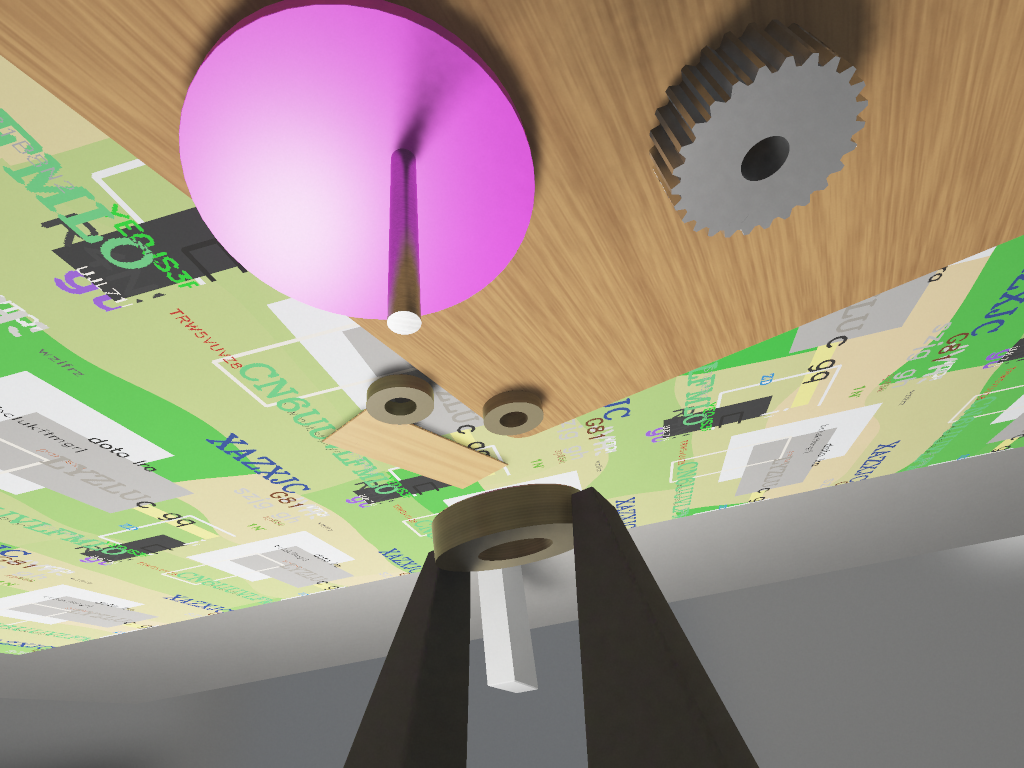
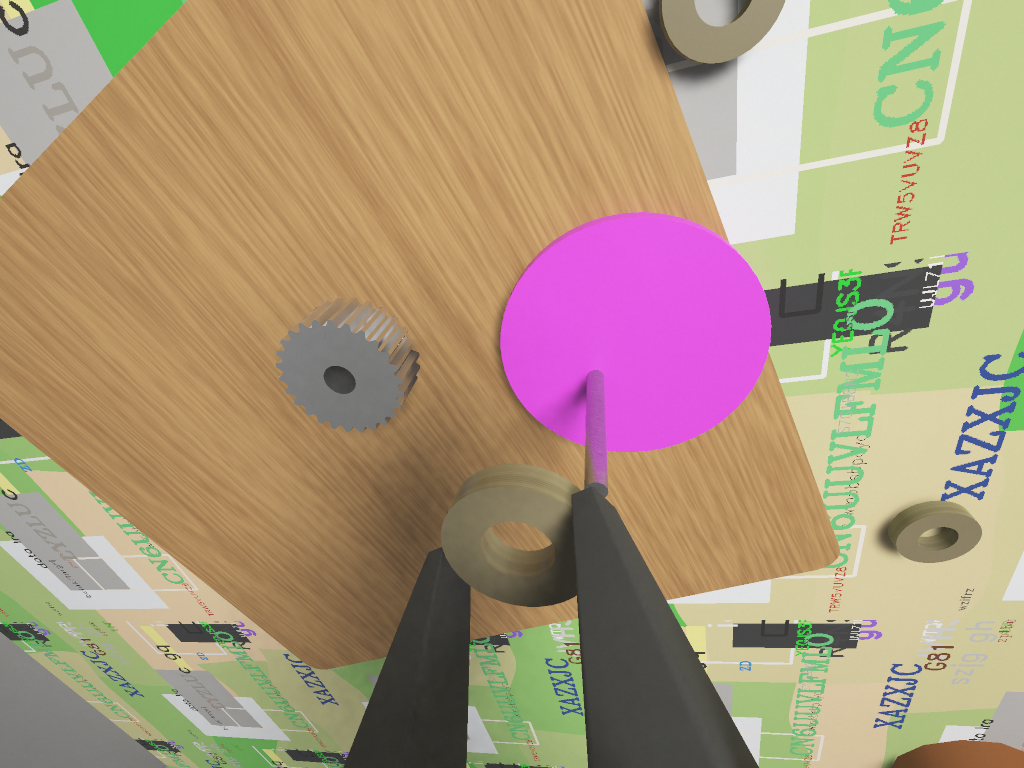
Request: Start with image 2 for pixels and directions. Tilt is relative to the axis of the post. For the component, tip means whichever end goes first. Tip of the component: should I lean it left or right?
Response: Left.
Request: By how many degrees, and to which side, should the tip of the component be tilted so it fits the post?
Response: 3° to the left
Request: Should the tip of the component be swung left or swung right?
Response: It should be swung left.
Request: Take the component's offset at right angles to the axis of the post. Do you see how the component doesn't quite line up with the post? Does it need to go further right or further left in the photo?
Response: It needs to go further right.
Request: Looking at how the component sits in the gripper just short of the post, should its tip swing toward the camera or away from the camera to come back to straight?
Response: Its tip should swing 5° toward the camera.
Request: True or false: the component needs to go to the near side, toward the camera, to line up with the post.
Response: False
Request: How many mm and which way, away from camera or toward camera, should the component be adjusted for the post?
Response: 20.9 mm away from the camera.
